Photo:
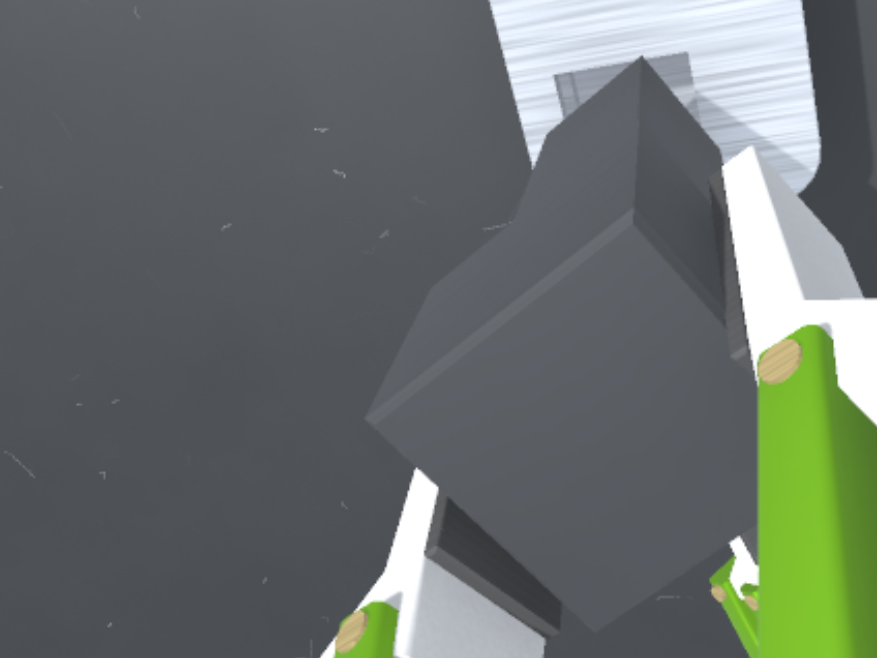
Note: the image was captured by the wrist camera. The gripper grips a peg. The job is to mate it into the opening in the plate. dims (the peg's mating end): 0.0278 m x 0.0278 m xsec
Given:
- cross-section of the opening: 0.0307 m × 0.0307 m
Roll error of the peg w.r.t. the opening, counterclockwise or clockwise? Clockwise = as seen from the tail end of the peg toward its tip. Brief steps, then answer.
Across its tip, its midline runs from (587, 179) to (681, 103)
Matched to the opening, that would run from (573, 152) to (694, 130)
So it's rolled about 29° counterclockwise
Answer: Counterclockwise

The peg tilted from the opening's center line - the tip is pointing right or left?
Left

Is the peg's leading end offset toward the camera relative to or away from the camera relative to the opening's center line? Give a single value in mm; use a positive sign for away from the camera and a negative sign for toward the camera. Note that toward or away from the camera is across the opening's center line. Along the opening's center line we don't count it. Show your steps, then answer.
Tip at (633, 141), opening at (633, 128)
Gap along the axis ≈ 3.7 mm
Pushed straight in, it lands at (635, 136)
Its miss has a component of 7.2 px away from the camera
Scale that way ≈ 4.14 px/mm
Offset = 7.2 / 4.14 = 1.7 mm
Answer: 1.7

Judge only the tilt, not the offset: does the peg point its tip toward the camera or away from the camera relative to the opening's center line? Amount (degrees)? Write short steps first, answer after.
If it were straight, the peg would be seen about 20° from end-on
It's seen about 16° from end-on
Its tail end leans 20 - 16 = 4° toward the camera, so its tip points away from the camera
Answer: 4 deg away
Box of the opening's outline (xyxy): [553, 51, 711, 199]
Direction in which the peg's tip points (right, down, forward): [0.00, -0.37, 0.93]
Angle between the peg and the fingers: 11 deg
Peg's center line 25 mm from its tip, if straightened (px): (622, 182)
